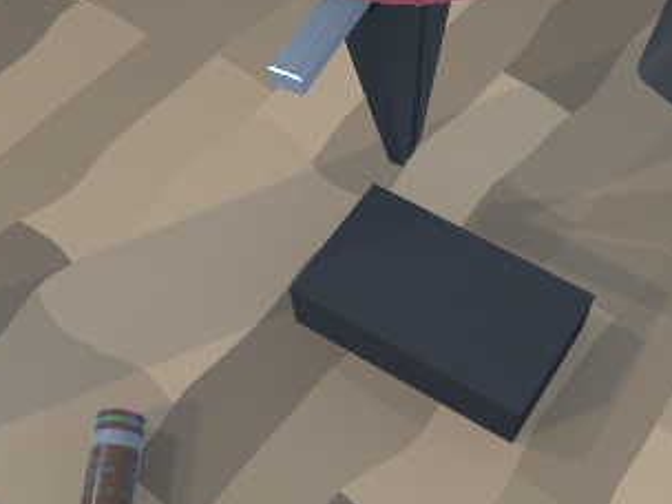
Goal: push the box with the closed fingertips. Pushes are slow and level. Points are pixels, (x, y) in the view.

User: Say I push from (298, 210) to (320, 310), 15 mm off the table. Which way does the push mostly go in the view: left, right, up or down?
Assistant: down

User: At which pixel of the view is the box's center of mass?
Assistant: (440, 308)

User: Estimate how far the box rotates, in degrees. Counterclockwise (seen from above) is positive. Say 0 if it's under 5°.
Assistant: 17
